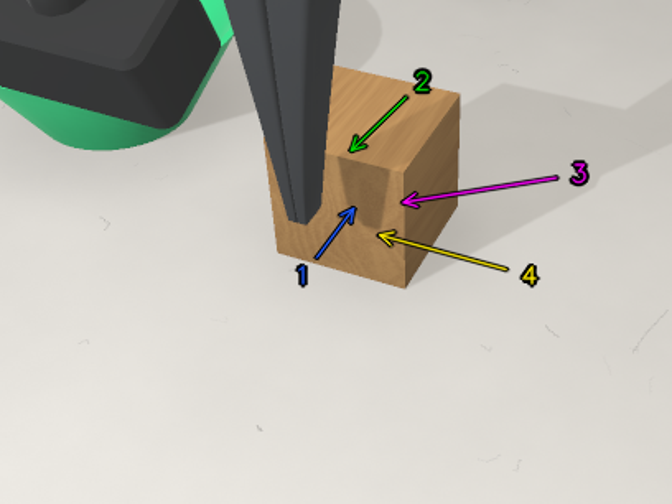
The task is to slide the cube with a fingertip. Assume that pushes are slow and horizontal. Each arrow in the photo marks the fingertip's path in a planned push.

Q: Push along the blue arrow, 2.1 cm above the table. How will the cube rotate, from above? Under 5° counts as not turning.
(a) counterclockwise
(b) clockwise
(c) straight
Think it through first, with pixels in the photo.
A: The push goes from (316, 257) to (353, 208).
In the photo, it goes mostly up.
The center of mass is at (367, 174). Projected to the push's height, it's at (368, 189).
The push's line passes through the center of mass.
Pushing up, through the center of mass, slides it with almost no turn.
Answer: c
